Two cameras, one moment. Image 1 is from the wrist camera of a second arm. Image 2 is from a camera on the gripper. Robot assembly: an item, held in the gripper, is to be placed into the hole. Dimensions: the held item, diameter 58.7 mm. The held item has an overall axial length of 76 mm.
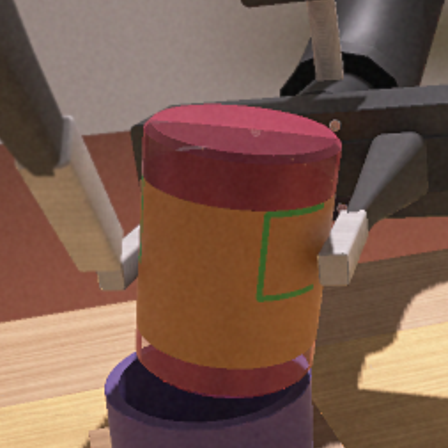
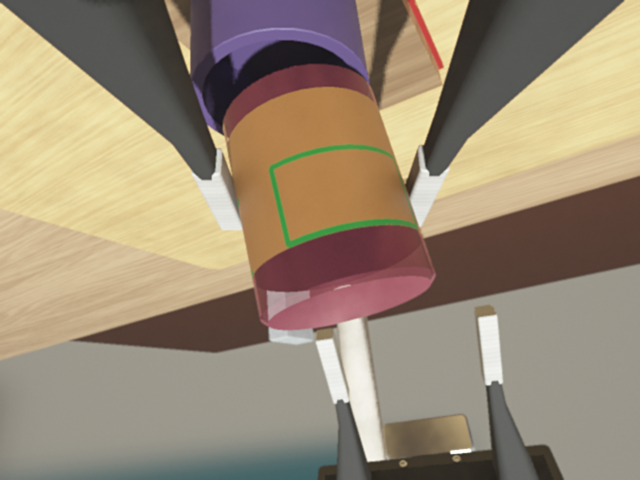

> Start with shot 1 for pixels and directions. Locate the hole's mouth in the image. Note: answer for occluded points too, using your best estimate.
[208, 375]
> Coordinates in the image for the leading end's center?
[224, 353]
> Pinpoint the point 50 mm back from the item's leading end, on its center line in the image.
[237, 211]
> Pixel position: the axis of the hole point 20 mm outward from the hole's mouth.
[204, 321]
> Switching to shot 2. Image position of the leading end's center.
[298, 116]
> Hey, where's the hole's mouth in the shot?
[281, 99]
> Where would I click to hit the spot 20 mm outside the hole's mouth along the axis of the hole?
[284, 142]
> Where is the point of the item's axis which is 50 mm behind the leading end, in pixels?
[330, 233]
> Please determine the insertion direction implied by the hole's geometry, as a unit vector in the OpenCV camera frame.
[-0.09, -0.93, 0.36]
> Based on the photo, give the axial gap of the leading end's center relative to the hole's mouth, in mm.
8.7 mm
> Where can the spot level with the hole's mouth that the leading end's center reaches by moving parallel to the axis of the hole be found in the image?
[297, 98]
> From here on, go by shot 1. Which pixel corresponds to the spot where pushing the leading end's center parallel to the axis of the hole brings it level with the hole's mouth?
[226, 376]
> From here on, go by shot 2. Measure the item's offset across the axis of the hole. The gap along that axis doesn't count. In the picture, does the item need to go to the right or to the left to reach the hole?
It needs to go to the left.
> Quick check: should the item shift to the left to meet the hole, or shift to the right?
It should shift to the left.
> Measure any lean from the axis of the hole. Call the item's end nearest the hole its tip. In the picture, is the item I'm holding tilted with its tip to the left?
Yes
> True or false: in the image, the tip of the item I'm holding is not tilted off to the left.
False
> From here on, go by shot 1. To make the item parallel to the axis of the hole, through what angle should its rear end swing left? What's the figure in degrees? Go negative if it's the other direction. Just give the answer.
8
